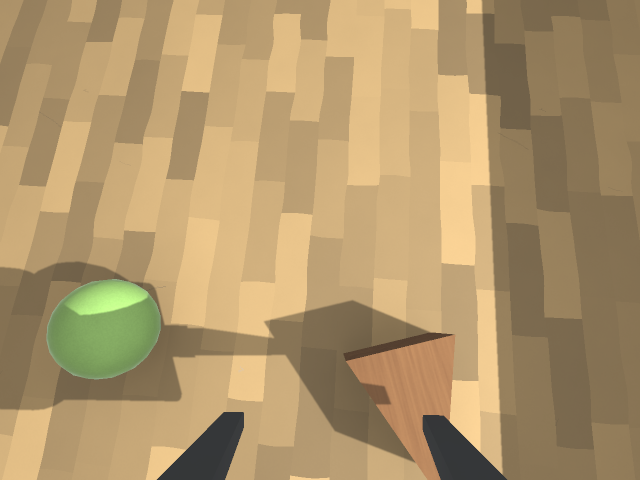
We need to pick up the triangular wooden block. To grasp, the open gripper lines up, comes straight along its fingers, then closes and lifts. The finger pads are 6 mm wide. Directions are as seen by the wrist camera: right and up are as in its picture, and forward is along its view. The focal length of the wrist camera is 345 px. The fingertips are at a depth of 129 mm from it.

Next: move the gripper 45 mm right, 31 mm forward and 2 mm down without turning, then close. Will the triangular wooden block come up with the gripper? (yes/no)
yes

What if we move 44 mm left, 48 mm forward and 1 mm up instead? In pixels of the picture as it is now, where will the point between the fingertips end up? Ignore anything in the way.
(242, 370)

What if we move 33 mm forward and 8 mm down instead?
(329, 401)

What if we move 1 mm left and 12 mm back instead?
(331, 439)
